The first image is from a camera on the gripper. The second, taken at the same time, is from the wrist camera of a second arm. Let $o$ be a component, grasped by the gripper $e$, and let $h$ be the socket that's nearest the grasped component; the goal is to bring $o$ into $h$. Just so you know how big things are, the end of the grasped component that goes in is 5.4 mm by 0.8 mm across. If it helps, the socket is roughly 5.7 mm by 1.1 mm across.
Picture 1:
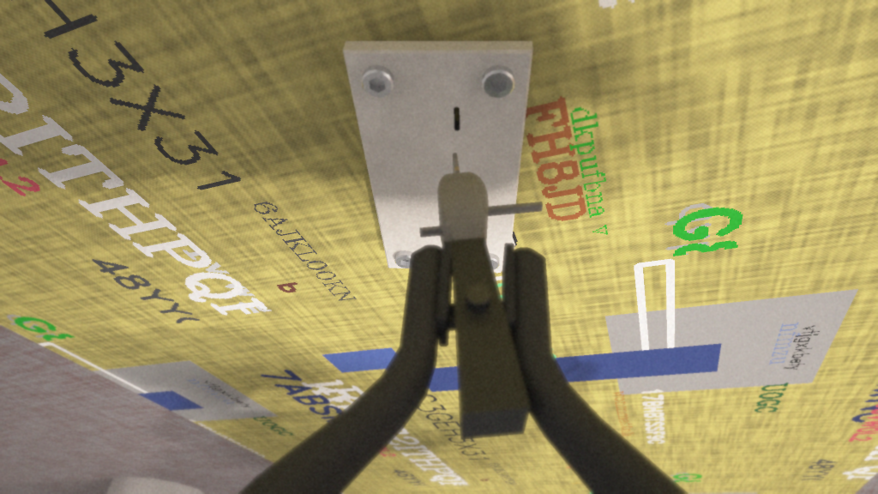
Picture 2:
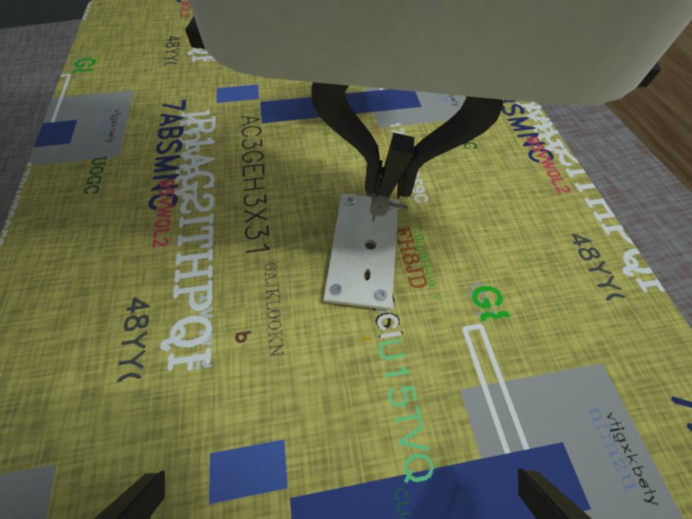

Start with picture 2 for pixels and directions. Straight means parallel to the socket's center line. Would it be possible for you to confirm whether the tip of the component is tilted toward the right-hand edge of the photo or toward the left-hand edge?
It is tilted toward the left-hand edge.
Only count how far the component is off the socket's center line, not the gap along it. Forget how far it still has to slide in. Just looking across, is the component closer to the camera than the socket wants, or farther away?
closer
